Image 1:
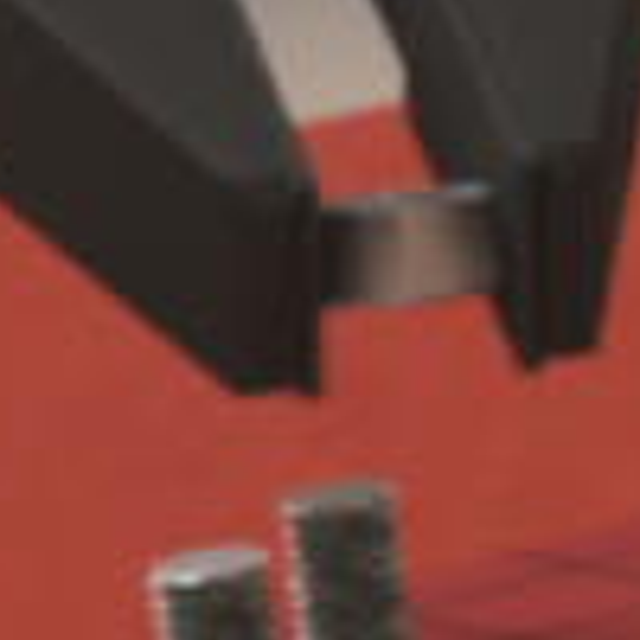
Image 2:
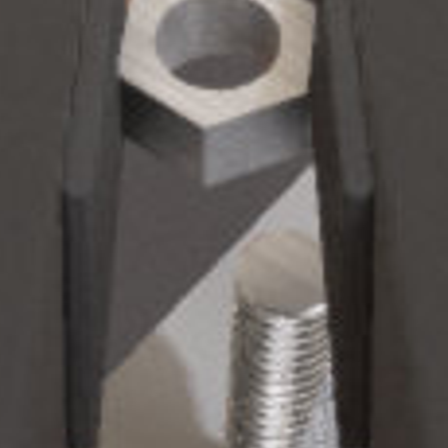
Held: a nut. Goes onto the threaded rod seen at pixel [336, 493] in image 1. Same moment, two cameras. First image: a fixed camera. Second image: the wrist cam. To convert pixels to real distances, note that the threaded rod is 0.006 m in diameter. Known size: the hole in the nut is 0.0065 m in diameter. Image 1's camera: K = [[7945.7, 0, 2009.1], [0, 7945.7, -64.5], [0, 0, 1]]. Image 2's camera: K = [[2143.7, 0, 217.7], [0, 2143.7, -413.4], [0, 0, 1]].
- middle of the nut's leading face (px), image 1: (403, 296)
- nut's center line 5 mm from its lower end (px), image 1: (394, 200)
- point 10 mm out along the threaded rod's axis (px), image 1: (312, 306)
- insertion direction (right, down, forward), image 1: [0.09, 0.98, 0.16]
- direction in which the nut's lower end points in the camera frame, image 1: [0.08, 0.99, 0.06]
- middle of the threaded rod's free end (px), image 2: (289, 270)
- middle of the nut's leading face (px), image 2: (217, 103)
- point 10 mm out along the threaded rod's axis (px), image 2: (301, 143)
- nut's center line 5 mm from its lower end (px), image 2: (217, 40)
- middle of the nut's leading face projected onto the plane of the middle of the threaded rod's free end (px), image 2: (209, 232)
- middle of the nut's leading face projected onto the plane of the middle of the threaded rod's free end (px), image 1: (428, 487)

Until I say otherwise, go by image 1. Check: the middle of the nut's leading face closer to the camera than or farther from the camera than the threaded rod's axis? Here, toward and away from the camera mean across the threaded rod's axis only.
closer

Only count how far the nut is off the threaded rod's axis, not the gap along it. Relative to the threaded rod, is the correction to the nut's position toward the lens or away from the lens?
Away from the lens

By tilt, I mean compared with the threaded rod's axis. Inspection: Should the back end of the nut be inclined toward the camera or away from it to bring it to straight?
The back end should be inclined 5° toward the camera.

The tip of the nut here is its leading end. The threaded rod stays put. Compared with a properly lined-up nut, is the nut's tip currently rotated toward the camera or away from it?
The tip is rotated 5° toward the camera.
